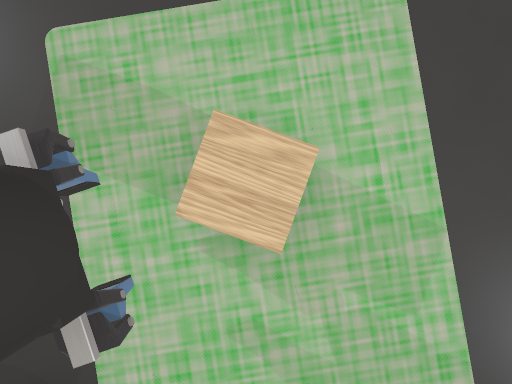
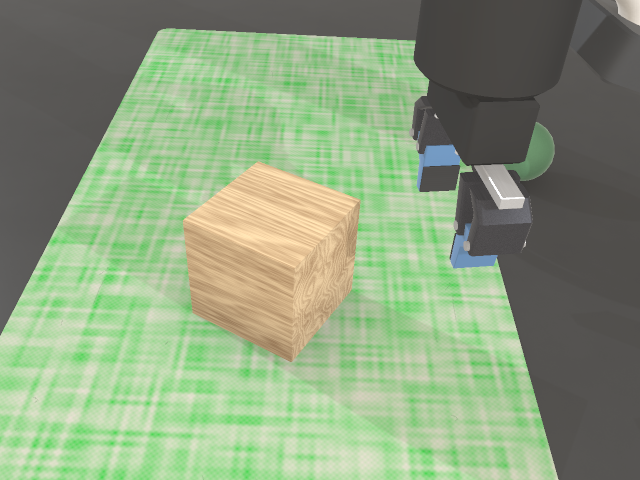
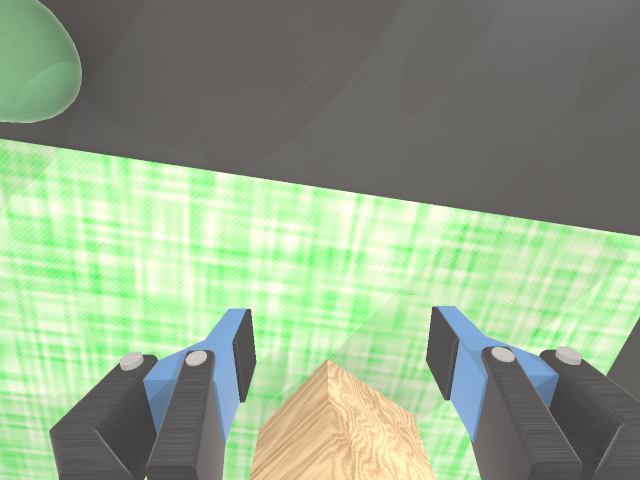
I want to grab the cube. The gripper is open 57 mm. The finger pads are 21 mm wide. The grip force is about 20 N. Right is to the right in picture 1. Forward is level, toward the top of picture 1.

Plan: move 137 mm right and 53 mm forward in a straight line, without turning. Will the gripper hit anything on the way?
Yes
